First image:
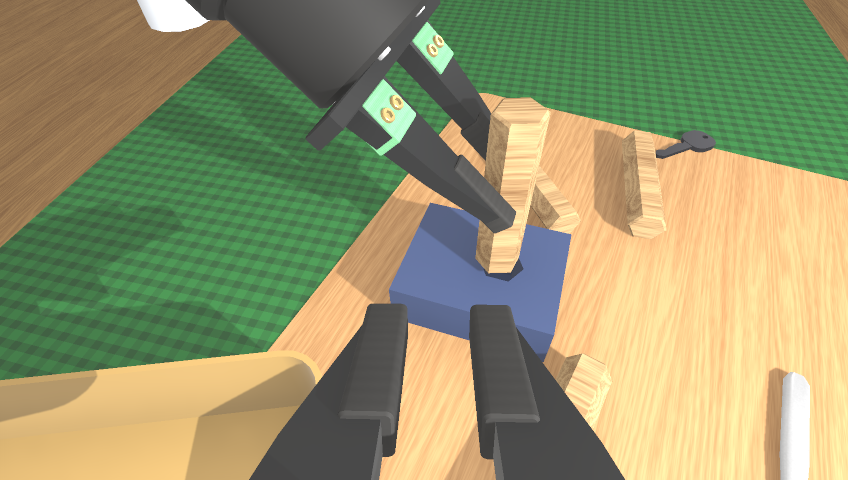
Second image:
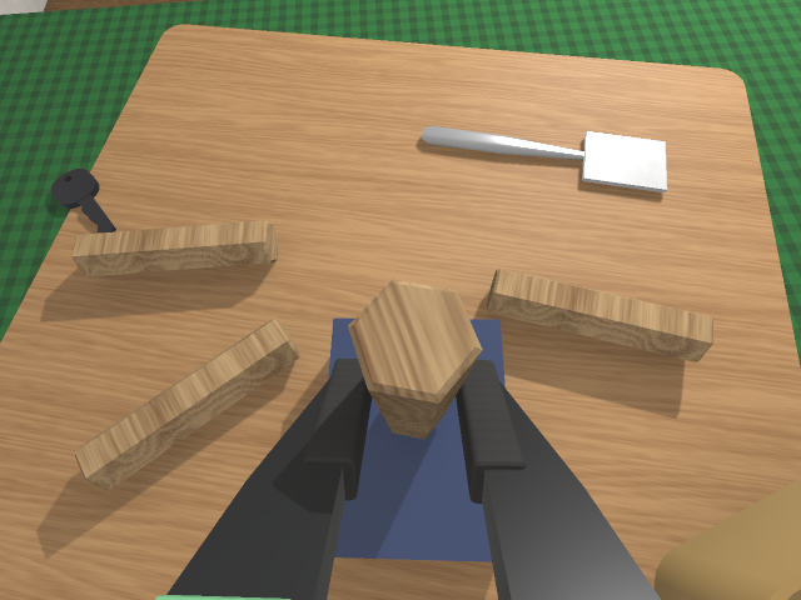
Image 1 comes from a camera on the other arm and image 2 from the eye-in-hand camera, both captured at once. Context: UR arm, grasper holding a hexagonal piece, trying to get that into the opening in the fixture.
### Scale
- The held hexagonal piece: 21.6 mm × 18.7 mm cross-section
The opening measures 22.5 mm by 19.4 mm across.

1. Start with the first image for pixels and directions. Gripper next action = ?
Roll the hexagonal piece 20 deg clockwise, as seen from its rear end. Move the hexagonal piece 2.6 mm right. Then slide it straight in.
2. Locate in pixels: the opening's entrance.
(501, 263)
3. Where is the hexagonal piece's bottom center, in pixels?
(496, 259)
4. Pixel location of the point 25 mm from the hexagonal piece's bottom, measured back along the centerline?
(502, 224)
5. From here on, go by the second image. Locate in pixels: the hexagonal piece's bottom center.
(413, 408)
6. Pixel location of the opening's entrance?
(413, 401)
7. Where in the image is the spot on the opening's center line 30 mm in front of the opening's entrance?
(413, 386)
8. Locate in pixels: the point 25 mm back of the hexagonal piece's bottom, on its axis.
(413, 396)
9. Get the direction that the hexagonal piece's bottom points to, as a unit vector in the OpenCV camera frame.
[0.03, 0.37, 0.93]
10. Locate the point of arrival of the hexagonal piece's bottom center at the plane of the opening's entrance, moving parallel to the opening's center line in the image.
(413, 409)
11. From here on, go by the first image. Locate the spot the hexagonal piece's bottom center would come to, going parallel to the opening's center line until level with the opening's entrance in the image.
(496, 262)
